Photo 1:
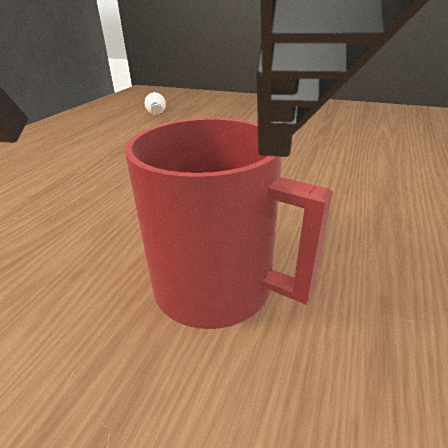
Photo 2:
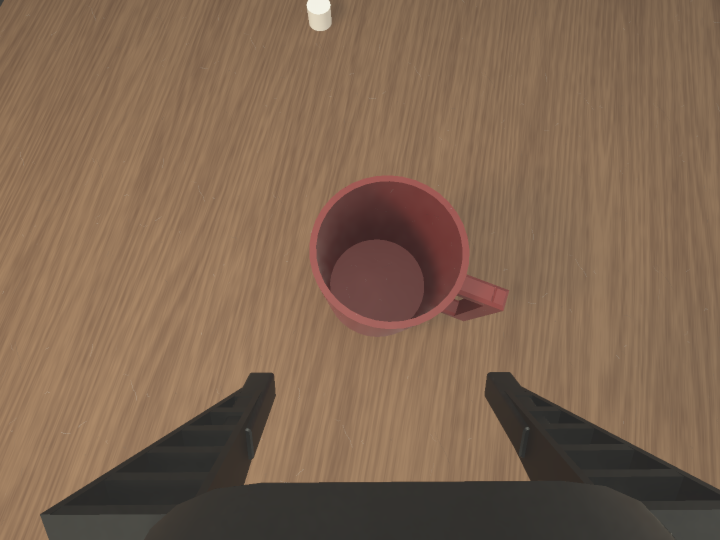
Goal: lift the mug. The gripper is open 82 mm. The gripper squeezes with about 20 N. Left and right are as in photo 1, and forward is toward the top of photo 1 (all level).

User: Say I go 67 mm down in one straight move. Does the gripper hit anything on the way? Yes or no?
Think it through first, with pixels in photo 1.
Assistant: Path of the gripper's tip: [134, 135] to [161, 282]
Height above the table: 127 mm to 59 mm
Nothing is in the way.
Answer: No
